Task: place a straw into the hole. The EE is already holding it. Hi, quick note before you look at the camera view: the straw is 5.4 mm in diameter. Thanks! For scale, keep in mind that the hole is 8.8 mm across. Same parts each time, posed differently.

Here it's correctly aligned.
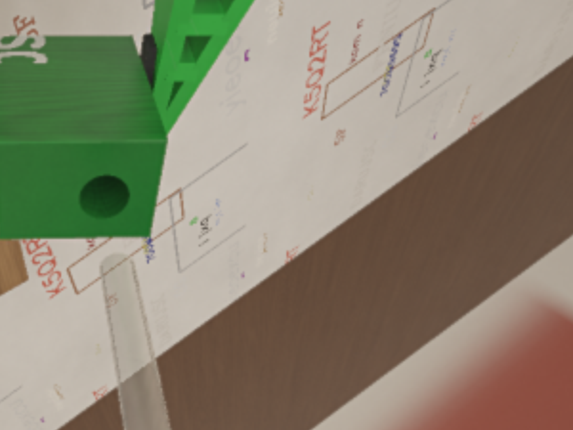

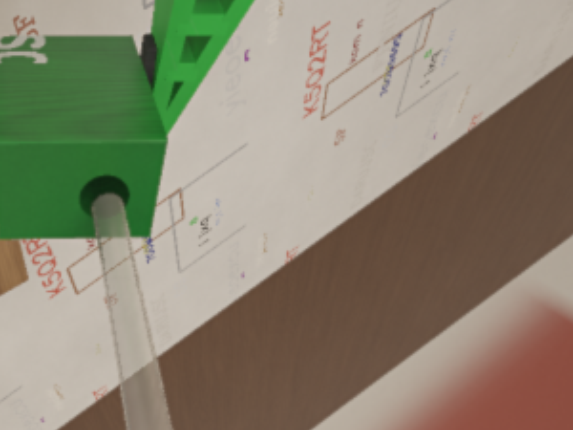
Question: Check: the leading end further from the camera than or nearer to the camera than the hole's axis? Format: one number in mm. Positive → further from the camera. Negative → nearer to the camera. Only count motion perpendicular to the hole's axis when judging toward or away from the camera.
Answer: 1.5
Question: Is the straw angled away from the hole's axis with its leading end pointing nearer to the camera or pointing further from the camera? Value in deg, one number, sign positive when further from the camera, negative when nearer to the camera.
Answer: 0
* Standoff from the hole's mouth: 0.8 mm

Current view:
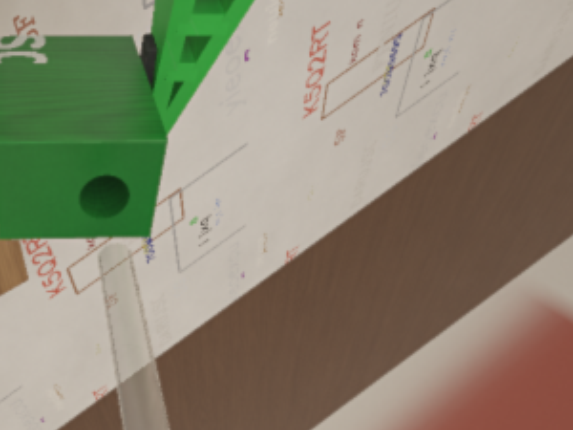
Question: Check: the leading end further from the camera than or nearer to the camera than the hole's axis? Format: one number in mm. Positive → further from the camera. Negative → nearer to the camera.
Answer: 0.5
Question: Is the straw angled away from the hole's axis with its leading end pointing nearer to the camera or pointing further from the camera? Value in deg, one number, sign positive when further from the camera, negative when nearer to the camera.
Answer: 0
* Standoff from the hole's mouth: 15.5 mm

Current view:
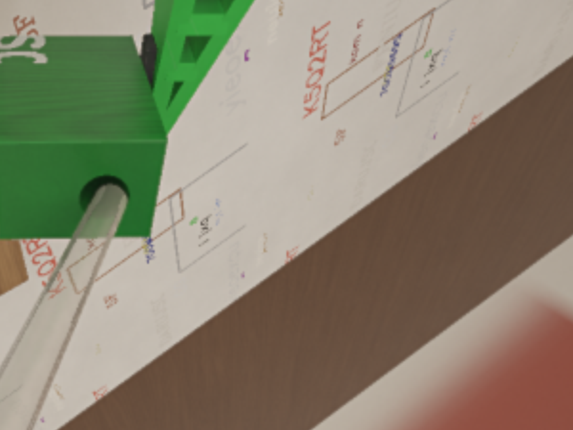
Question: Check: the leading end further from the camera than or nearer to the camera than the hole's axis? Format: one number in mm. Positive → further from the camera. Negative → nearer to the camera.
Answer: -1.4
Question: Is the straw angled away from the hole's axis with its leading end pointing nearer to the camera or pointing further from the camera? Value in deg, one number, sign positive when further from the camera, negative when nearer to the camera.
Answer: 18
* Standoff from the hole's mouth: 3.3 mm

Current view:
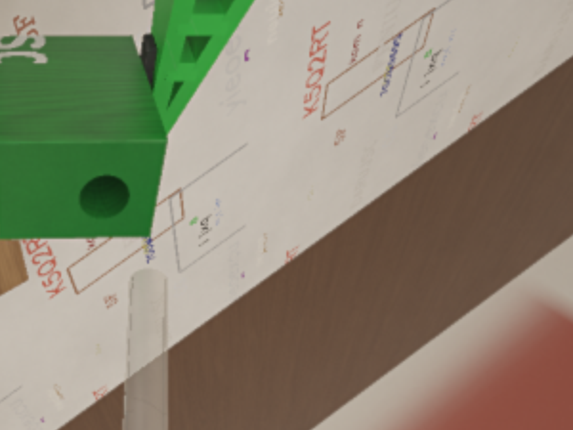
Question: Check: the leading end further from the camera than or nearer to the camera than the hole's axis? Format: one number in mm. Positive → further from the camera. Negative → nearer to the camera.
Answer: -0.3
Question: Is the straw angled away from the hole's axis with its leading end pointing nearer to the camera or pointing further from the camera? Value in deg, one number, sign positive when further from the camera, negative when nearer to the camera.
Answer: -8
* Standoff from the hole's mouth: 23.4 mm

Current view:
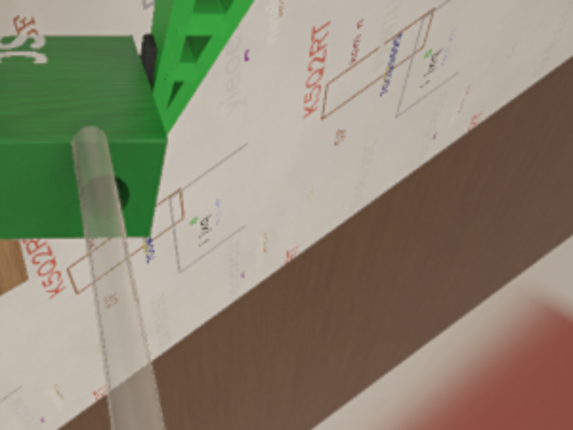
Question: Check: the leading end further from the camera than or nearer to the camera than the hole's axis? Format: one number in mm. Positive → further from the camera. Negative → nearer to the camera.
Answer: -11.9
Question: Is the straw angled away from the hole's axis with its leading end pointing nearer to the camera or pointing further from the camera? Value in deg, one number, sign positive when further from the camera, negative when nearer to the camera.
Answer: -4
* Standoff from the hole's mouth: 1.9 mm

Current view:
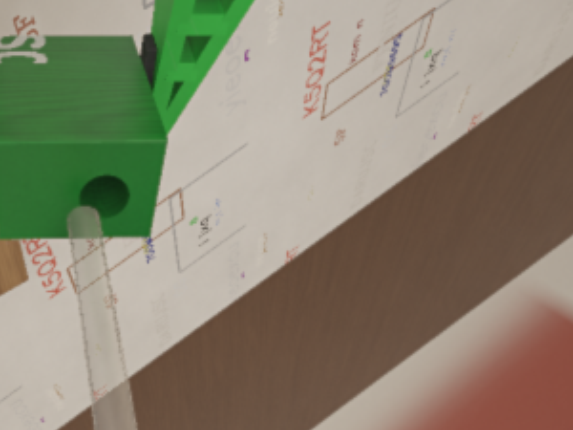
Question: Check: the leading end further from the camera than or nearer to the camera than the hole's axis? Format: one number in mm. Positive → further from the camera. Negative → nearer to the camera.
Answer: 0.4
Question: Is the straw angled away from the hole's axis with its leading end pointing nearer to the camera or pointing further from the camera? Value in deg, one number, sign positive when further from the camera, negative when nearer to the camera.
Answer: -5
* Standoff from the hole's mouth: 4.3 mm

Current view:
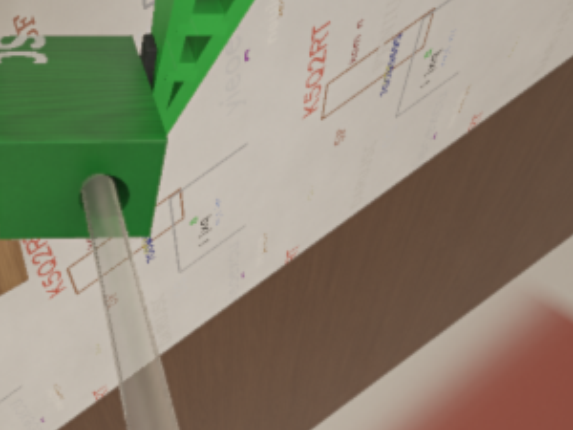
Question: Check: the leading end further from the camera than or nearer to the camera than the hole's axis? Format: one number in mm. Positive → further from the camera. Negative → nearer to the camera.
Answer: -4.0
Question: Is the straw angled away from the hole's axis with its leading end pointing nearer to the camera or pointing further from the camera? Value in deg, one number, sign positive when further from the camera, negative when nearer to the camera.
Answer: 1
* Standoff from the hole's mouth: 3.0 mm
